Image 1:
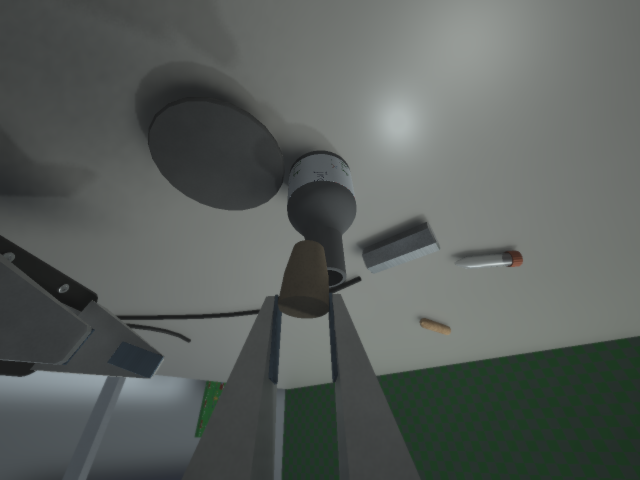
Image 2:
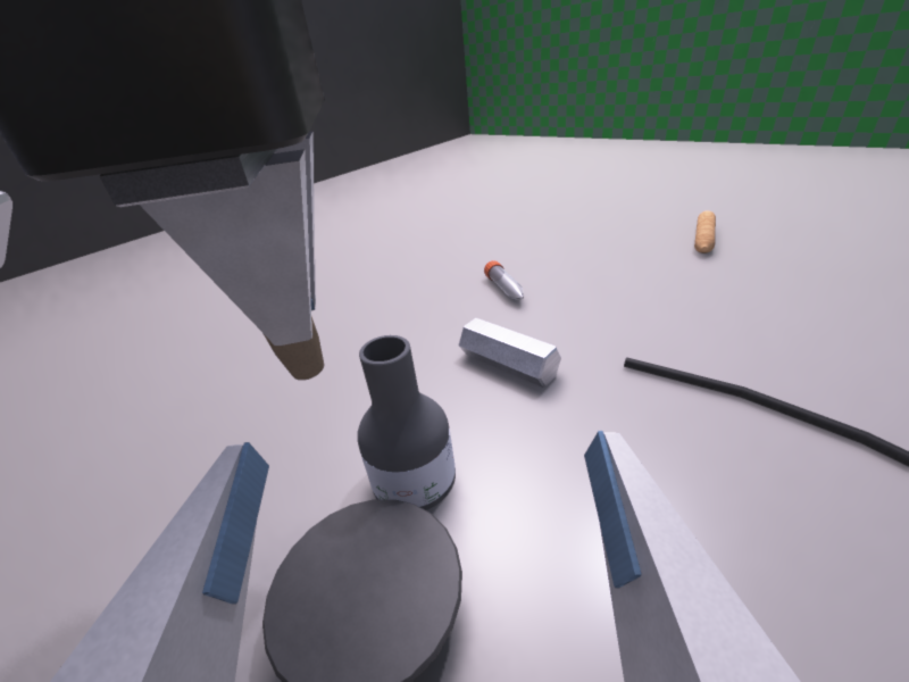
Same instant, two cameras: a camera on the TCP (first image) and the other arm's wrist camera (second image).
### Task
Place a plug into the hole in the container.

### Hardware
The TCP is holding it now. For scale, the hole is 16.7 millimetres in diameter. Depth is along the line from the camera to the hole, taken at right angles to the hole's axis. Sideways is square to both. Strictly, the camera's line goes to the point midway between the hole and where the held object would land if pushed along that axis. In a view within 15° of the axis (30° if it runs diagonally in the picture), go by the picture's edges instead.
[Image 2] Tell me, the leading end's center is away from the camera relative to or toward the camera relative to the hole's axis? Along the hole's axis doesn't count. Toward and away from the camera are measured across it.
Toward
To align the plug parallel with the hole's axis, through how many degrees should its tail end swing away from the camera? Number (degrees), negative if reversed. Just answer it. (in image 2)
4
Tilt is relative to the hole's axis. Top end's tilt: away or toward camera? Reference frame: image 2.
toward
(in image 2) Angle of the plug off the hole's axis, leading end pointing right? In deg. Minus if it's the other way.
3
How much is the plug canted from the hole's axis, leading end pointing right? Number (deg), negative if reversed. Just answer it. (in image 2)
3
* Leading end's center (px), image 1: (308, 250)
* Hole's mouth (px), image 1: (325, 278)
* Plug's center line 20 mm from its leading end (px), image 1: (304, 297)
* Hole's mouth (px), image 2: (384, 348)
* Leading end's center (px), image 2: (308, 368)
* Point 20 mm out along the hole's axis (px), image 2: (374, 304)
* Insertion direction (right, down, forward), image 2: [0.10, 0.82, 0.56]
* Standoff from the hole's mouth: 2.8 mm
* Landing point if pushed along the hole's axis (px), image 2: (310, 374)
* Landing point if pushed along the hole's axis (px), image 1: (308, 244)
